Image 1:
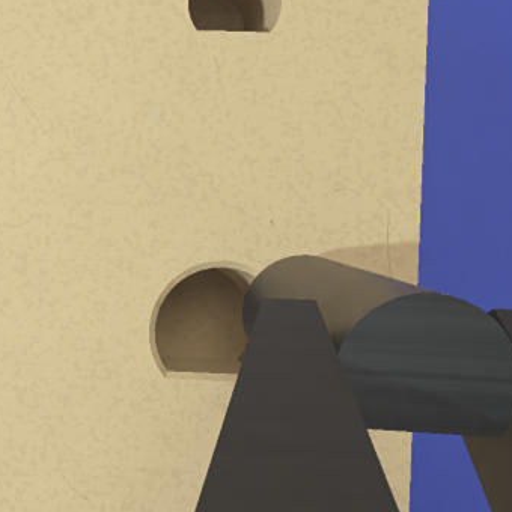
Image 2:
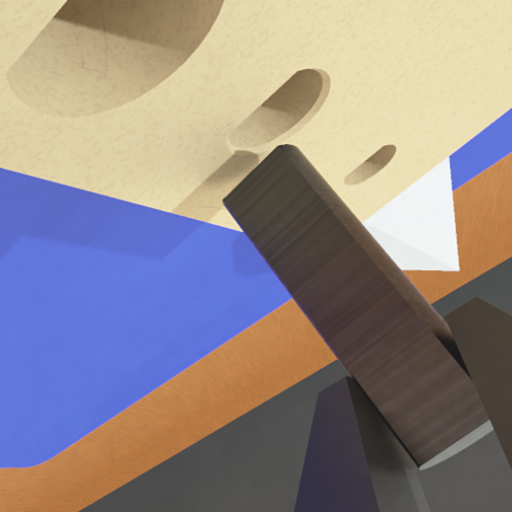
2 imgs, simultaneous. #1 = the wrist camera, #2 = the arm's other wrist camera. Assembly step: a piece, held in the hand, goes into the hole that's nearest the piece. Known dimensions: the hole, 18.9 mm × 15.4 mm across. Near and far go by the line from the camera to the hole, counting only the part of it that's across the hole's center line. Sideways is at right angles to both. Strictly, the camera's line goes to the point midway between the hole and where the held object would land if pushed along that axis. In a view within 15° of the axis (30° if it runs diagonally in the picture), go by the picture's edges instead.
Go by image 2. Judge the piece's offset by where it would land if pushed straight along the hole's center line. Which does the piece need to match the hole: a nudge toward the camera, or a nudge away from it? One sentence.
It needs a nudge toward the camera.

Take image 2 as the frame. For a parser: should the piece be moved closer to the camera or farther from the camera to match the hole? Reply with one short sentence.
It should be moved closer to the camera.

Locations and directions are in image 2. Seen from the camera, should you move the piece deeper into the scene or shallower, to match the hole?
Shallower

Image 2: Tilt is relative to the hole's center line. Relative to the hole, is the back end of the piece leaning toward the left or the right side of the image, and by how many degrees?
Toward the right side, 3 degrees

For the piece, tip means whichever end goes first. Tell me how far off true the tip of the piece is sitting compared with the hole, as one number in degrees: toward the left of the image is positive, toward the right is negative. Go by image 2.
3°

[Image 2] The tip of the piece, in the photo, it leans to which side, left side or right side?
left

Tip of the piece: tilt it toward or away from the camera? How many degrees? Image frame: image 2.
Toward, 4°

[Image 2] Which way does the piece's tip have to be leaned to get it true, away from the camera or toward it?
Toward

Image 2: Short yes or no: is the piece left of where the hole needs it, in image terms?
Yes

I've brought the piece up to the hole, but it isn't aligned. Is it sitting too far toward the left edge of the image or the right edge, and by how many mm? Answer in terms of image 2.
The left edge, 9 mm

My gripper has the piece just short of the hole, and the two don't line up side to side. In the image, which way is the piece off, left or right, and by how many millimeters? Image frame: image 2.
Left, 9 mm
